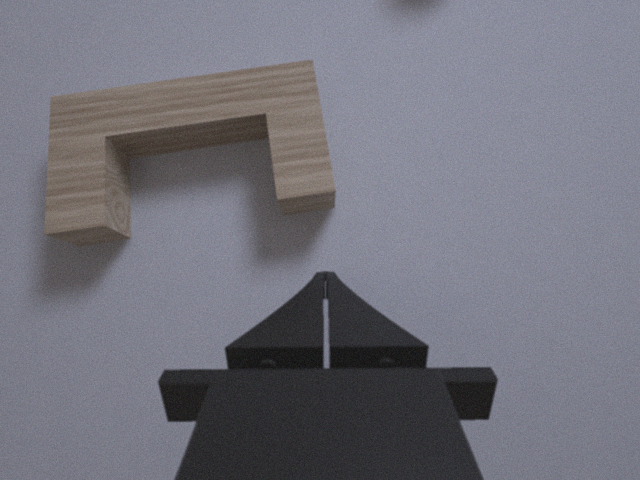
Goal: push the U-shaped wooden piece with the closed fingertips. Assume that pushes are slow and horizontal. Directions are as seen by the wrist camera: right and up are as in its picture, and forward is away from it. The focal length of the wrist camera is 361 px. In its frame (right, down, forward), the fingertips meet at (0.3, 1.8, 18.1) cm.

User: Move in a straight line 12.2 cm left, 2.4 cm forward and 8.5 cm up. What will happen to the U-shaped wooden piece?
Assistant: It slides, and turns clockwise by about 15° (seen from above).
